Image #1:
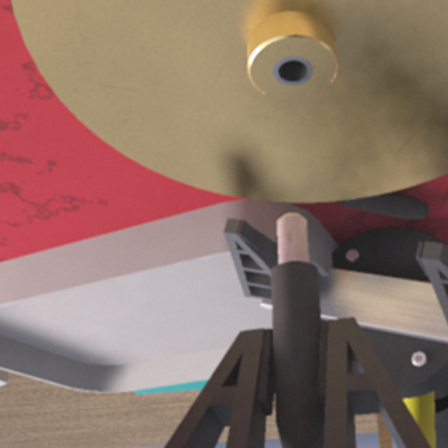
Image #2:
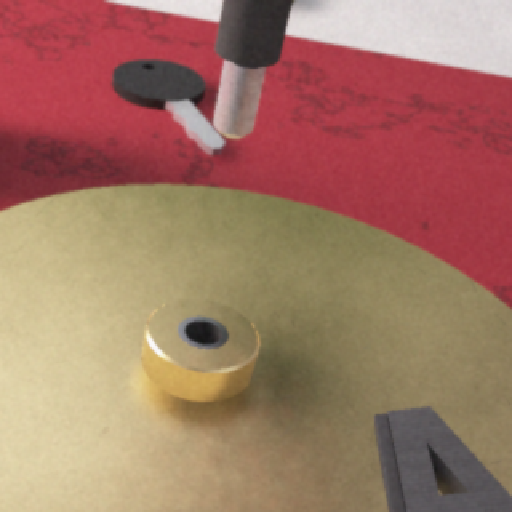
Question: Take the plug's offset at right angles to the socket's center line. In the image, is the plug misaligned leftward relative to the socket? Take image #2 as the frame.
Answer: Yes
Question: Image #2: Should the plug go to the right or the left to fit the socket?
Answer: It should go to the right.
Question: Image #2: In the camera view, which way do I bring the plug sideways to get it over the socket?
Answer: To the right
